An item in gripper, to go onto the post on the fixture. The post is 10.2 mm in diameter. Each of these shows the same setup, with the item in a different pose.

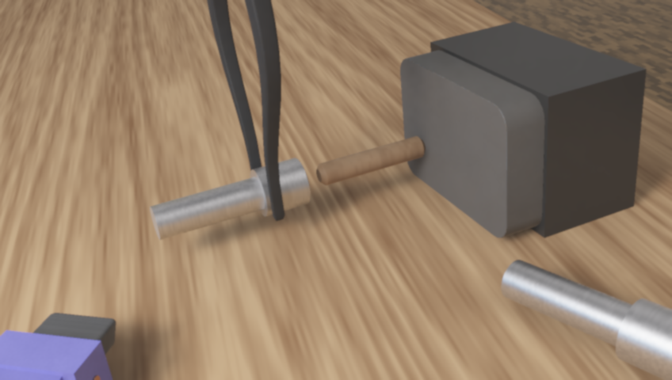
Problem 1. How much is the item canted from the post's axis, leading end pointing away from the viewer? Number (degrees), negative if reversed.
0

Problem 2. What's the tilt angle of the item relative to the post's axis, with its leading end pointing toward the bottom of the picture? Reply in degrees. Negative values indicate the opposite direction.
0

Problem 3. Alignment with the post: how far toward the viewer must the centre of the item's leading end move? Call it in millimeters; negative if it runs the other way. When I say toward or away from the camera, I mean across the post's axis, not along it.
0.0

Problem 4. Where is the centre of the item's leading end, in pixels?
(301, 180)

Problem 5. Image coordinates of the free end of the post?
(318, 175)

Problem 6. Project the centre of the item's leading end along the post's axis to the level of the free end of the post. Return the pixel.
(318, 175)

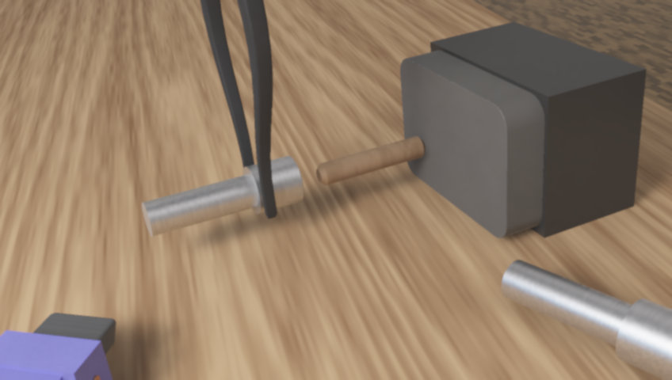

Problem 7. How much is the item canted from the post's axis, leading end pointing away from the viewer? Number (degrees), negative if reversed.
2

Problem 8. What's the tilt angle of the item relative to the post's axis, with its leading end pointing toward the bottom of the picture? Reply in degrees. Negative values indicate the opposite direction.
1

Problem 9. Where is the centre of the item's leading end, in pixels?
(294, 178)

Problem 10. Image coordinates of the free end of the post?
(318, 175)

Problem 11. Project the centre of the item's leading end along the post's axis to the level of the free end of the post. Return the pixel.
(317, 171)

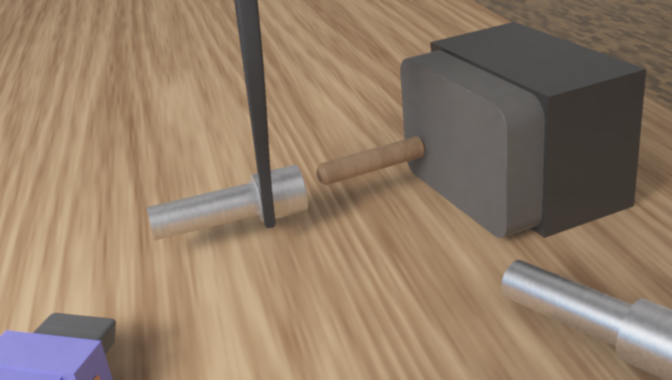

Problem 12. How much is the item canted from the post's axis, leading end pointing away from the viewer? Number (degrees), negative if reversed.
-5

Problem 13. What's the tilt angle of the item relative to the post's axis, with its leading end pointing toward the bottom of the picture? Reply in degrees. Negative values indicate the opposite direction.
3

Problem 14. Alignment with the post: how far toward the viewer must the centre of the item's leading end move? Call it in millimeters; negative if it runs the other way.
-2.5

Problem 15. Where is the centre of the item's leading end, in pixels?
(301, 187)

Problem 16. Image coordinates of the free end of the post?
(318, 175)

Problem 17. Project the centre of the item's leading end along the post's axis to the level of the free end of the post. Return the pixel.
(322, 181)

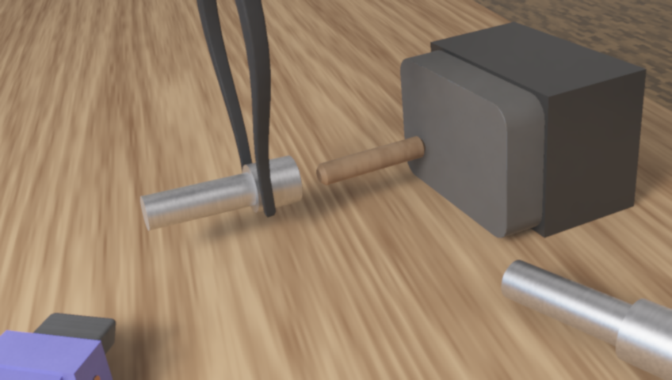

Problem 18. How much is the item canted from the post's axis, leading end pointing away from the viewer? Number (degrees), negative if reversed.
2

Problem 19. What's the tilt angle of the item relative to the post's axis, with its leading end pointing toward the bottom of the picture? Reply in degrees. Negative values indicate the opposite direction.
3

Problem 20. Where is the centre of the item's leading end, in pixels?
(293, 178)

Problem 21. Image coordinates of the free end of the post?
(318, 175)

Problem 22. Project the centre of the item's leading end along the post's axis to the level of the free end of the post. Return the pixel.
(317, 171)
